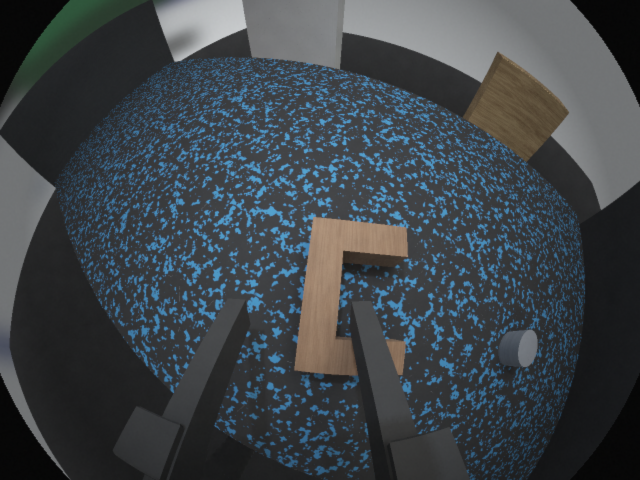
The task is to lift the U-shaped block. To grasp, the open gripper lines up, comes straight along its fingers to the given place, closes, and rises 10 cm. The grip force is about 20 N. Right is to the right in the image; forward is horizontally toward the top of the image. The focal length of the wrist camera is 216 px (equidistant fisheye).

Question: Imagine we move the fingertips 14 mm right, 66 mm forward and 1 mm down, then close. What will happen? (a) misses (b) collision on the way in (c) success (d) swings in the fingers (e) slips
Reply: a

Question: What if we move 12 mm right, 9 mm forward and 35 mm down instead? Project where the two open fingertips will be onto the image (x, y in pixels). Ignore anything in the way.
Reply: (274, 304) and (357, 304)

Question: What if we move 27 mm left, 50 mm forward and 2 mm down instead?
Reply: (222, 244) and (310, 245)

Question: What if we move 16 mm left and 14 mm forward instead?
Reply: (229, 291) and (326, 294)

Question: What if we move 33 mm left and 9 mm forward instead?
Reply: (208, 296) and (301, 301)

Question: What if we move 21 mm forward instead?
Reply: (250, 282) and (349, 283)

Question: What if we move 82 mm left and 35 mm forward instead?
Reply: (164, 260) and (236, 263)

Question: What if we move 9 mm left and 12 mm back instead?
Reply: (235, 327) and (336, 331)

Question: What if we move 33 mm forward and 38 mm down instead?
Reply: (263, 277) and (342, 278)
